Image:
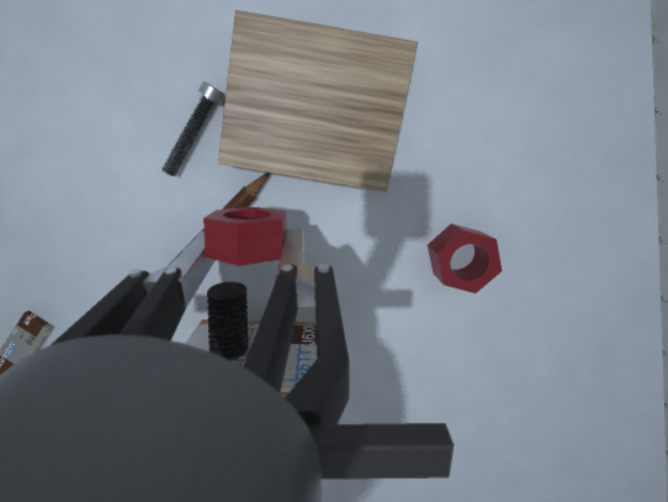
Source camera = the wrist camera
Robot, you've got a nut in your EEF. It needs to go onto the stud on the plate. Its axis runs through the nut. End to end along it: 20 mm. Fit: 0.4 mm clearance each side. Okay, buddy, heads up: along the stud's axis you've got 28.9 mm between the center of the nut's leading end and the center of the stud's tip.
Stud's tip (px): [227, 288]
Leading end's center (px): [248, 252]
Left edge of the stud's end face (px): [208, 290]
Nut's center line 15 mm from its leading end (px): [247, 224]
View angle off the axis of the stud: 67°
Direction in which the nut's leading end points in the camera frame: [-0.02, 0.98, 0.18]
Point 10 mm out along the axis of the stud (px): [226, 273]
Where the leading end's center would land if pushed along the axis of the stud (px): [249, 302]
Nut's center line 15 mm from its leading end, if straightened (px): [247, 224]

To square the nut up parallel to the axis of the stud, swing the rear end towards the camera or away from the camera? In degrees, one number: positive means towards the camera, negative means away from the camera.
0

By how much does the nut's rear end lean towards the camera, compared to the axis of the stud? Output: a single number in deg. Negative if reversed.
0

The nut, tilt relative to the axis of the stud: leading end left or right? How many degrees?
0°

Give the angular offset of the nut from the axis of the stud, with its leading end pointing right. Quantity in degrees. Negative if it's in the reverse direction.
0

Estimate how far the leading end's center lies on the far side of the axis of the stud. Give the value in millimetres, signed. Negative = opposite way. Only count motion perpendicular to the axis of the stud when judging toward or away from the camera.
-21
